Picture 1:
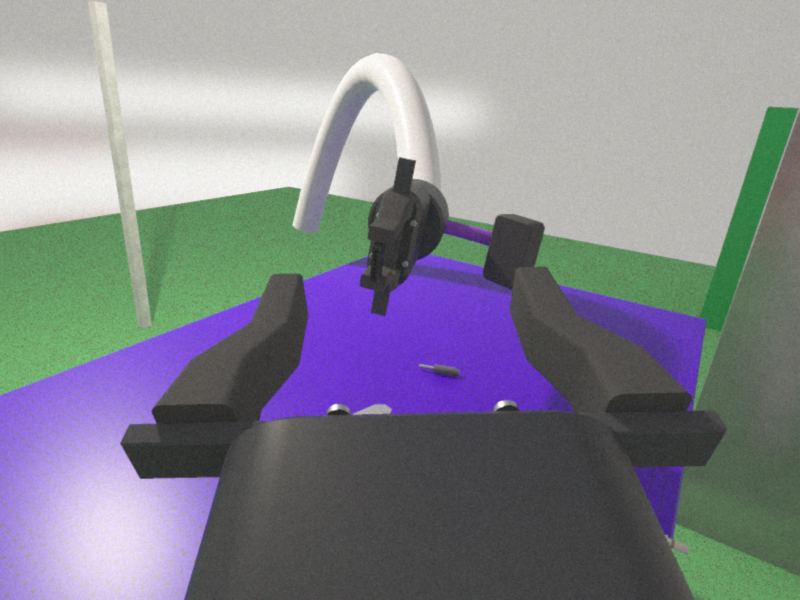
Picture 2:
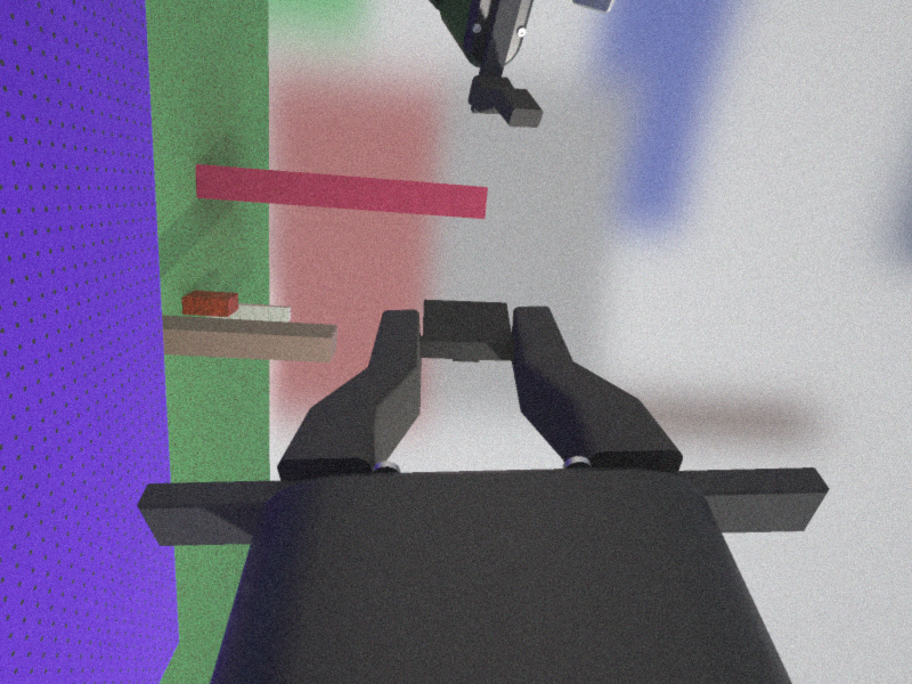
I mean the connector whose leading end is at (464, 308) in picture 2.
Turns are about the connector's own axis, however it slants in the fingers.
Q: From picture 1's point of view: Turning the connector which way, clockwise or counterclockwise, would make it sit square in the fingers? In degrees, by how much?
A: Clockwise, 4 deg
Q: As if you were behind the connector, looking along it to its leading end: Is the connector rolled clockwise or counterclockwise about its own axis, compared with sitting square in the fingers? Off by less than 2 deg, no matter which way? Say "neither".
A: Clockwise
